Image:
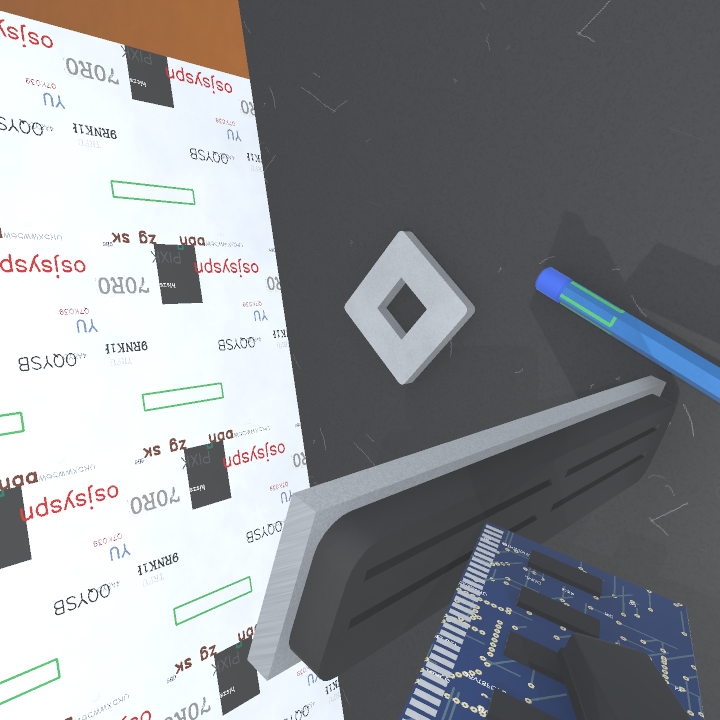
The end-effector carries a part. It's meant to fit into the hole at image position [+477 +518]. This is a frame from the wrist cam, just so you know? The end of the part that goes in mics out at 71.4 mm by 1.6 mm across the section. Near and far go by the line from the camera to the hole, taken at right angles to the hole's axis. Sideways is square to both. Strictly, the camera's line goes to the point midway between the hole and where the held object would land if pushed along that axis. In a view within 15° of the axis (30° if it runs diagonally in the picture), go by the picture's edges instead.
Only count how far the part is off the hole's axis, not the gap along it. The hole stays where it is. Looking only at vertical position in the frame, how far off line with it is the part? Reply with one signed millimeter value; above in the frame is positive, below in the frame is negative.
-17.9 mm
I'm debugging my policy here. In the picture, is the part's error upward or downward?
Downward
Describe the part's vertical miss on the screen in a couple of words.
Too far down
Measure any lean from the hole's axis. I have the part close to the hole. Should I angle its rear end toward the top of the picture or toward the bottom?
Bottom
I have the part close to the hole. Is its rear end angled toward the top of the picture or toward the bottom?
Top
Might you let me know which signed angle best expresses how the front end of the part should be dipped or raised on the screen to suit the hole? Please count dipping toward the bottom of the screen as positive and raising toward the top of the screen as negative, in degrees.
-12°
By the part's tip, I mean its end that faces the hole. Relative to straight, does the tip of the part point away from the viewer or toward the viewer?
toward
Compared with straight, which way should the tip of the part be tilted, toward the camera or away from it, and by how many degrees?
Away from the camera, 17°
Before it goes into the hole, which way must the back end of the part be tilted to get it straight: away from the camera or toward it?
The back end must be tilted 17° toward the camera.
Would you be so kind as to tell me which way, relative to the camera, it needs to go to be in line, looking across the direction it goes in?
Away from the camera
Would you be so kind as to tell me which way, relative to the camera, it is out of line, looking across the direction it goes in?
Toward the camera
